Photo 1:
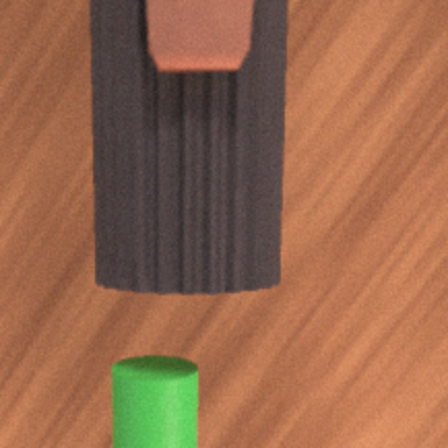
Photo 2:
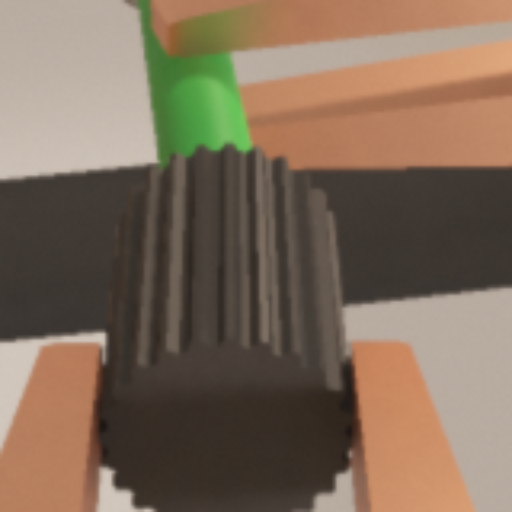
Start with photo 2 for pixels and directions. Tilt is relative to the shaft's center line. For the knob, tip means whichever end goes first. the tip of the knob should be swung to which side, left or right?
left

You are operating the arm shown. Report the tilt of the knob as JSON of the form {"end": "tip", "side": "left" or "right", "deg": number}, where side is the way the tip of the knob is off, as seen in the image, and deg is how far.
{"end": "tip", "side": "right", "deg": 5.6}

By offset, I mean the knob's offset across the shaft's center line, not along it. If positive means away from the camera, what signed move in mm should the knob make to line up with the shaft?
+3.0 mm

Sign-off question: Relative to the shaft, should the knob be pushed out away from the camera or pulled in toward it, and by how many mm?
Out away from the camera, 3.0 mm

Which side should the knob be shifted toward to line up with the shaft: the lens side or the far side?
the far side
